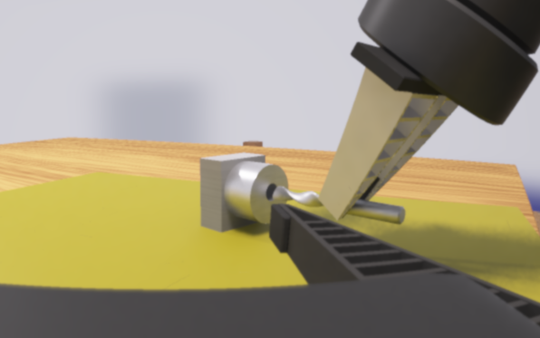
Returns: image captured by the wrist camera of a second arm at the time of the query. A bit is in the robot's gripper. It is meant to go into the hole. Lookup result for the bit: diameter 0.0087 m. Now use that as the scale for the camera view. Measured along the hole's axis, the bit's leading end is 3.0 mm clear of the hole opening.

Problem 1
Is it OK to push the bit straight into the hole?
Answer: Yes. It's lined up and straight, so push it straight in.

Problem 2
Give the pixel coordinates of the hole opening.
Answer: [271, 192]

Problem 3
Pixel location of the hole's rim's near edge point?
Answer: [266, 191]

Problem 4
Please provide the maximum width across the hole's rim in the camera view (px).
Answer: 18 px

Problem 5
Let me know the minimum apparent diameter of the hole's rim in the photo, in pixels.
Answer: 11 px

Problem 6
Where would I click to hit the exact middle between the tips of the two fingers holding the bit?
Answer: [337, 206]

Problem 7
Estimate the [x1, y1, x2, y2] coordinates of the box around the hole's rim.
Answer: [265, 183, 277, 201]

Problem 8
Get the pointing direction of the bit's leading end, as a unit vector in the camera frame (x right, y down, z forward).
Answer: [-0.57, -0.09, 0.82]

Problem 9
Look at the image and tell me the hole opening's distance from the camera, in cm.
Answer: 25.4 cm

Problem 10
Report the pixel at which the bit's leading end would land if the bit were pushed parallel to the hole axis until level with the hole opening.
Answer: [272, 191]
